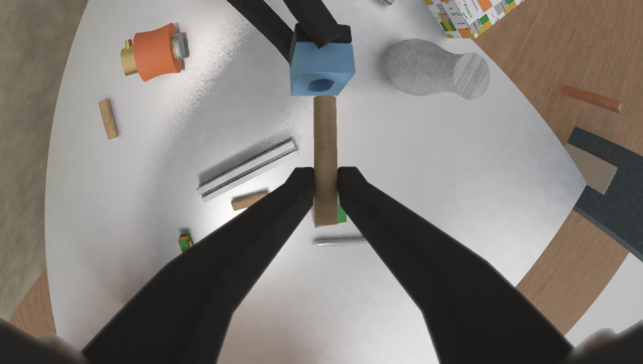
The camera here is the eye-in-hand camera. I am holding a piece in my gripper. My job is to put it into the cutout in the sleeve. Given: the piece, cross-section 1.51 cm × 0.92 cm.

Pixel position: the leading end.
(325, 100)
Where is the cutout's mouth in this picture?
(320, 85)
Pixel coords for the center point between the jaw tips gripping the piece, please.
(326, 178)
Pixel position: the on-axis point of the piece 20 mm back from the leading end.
(325, 148)
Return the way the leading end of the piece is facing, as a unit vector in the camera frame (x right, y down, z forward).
[-0.01, -1.00, 0.02]
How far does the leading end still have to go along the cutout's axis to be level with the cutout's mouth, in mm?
8.3 mm
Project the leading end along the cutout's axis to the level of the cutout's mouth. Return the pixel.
(323, 81)
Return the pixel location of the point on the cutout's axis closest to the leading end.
(321, 103)
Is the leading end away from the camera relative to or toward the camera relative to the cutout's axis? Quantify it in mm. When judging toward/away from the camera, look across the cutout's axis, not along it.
4.5 mm toward
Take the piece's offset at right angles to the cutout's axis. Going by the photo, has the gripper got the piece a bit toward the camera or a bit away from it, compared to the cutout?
A bit toward the camera, 4.5 mm.
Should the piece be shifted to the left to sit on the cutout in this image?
Yes
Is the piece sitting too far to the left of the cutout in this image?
No
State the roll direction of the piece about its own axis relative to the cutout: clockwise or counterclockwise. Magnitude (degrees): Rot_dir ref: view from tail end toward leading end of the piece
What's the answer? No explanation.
14 degrees counterclockwise
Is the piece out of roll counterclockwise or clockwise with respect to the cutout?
Counterclockwise
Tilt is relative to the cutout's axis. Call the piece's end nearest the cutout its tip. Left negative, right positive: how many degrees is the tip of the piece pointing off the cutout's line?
3°
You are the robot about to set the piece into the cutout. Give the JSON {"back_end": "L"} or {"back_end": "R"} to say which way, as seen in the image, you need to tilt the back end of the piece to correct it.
{"back_end": "R"}
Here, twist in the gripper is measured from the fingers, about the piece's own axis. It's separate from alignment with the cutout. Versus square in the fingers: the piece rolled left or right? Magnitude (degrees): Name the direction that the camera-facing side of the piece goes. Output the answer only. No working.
2 degrees left
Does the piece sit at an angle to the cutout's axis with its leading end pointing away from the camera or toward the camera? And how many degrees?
0 degrees
